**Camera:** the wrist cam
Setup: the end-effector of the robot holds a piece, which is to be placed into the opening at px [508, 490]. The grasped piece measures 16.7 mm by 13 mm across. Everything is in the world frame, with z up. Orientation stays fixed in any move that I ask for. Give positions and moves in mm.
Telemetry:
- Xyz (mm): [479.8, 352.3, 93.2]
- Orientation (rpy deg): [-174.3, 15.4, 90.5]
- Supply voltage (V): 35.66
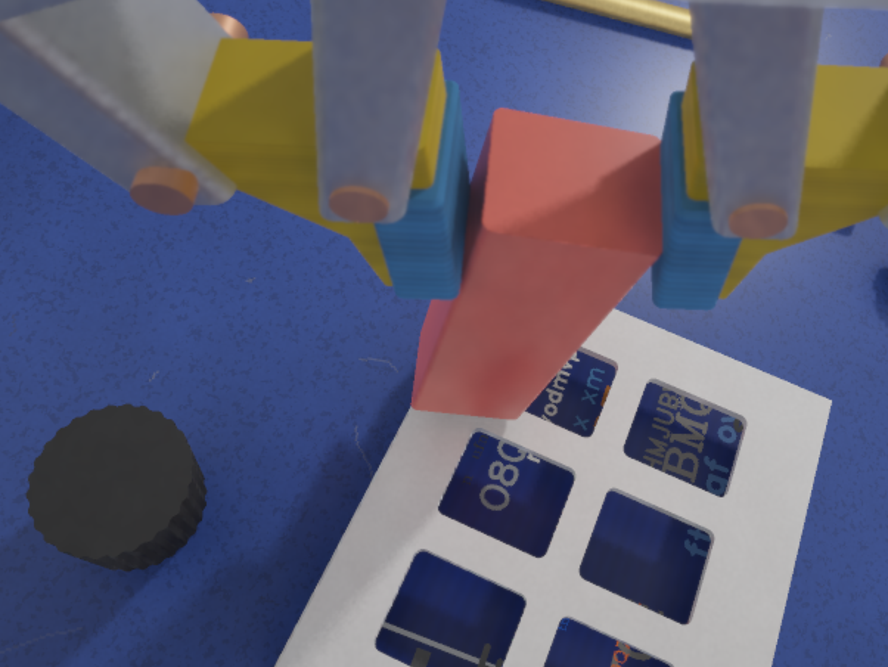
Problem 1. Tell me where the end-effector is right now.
[479.8, 352.3, 93.2]
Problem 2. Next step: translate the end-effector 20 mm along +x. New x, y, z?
[499.8, 352.3, 93.2]
